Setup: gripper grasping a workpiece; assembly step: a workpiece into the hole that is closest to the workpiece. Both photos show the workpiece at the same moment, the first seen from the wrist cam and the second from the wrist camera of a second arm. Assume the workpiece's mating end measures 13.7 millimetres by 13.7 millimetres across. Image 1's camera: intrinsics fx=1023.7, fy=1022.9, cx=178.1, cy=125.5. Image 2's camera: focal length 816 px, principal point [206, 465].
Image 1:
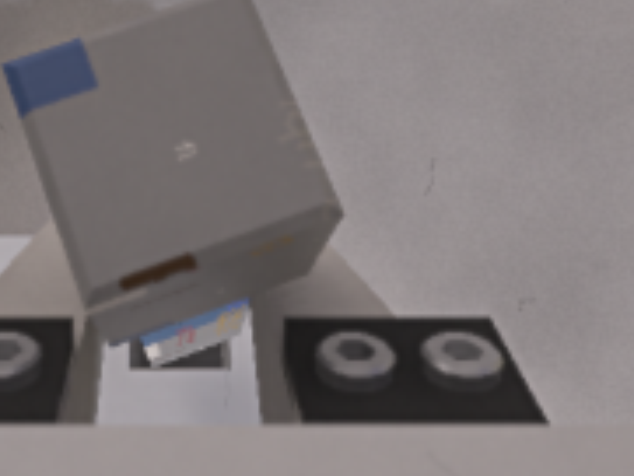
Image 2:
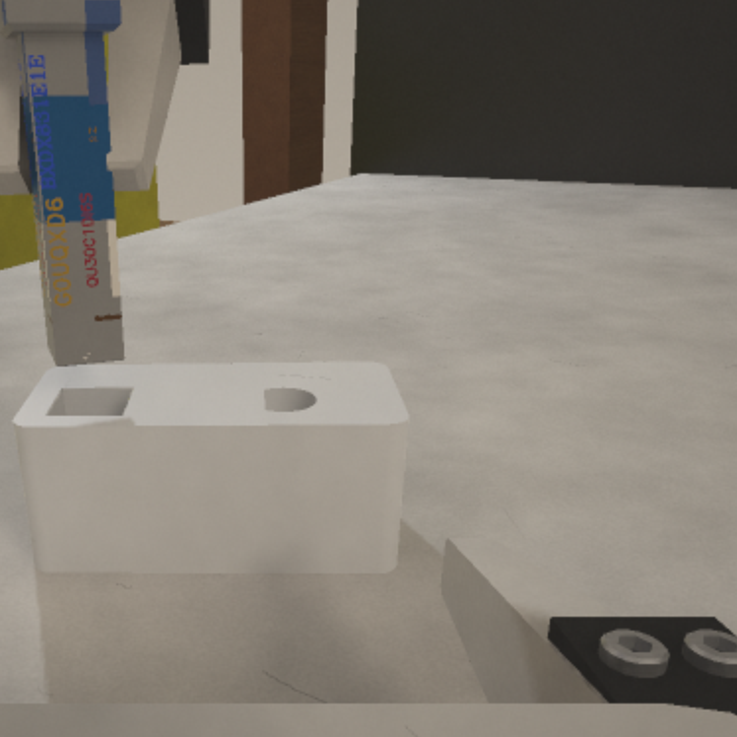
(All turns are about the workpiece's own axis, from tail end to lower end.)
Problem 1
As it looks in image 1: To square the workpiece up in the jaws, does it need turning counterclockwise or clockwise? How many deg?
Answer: clockwise, 20.2 degrees
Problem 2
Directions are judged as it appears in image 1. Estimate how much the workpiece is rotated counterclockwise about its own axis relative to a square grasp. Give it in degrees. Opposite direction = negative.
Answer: 20.2
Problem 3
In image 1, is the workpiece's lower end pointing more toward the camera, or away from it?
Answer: away
